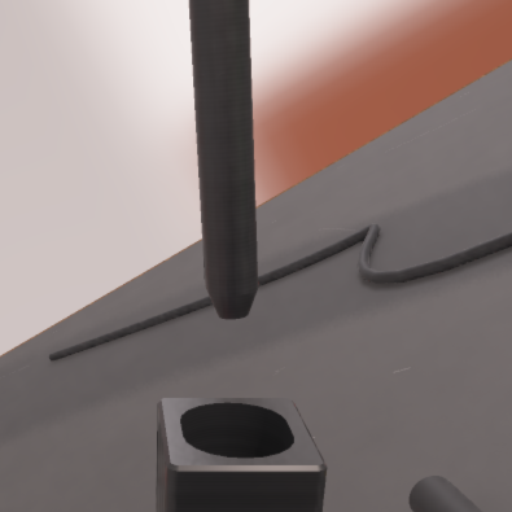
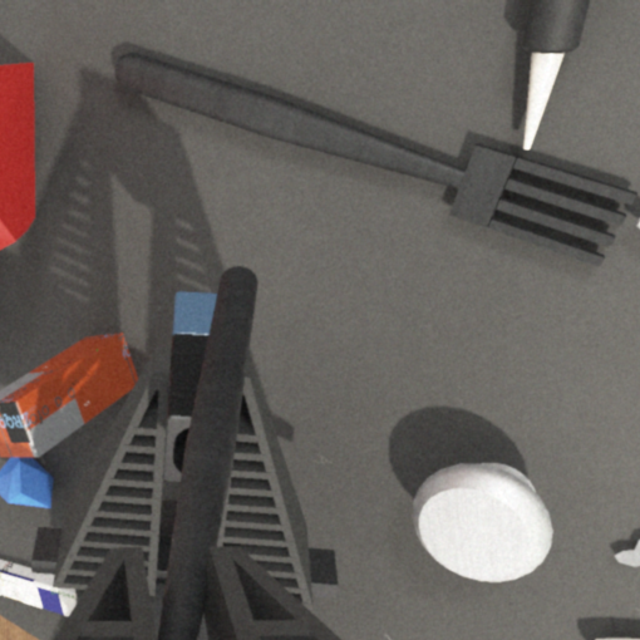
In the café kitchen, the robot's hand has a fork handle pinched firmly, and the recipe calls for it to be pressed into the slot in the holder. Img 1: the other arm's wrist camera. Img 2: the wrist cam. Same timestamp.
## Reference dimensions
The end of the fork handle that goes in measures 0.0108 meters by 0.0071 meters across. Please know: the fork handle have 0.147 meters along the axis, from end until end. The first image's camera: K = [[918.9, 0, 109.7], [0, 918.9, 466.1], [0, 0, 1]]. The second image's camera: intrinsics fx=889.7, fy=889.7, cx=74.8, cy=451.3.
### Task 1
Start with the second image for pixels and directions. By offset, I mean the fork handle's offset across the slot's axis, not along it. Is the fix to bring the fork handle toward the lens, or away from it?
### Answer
Away from the lens, 42 mm.

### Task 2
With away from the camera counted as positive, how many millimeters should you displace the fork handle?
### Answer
42 mm

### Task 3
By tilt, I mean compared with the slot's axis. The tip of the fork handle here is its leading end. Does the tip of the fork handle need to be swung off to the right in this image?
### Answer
No.

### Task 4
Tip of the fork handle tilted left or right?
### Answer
Right

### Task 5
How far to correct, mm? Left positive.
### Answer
9 mm

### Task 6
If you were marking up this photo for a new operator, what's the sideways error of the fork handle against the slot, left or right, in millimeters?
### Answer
Right, 9 mm
